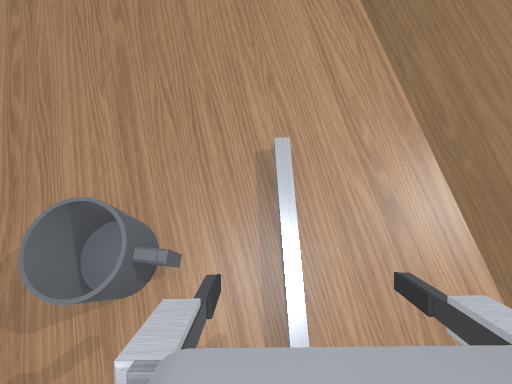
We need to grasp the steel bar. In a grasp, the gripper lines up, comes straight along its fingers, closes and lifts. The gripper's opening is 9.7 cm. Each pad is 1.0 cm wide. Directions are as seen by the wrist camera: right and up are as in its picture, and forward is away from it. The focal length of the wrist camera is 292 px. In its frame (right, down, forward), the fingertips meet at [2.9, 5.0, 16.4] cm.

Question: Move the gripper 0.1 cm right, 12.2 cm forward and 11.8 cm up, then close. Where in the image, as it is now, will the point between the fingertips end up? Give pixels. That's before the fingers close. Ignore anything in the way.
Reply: [286, 122]

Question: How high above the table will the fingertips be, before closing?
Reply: 4.6 cm

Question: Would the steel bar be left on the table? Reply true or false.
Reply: true
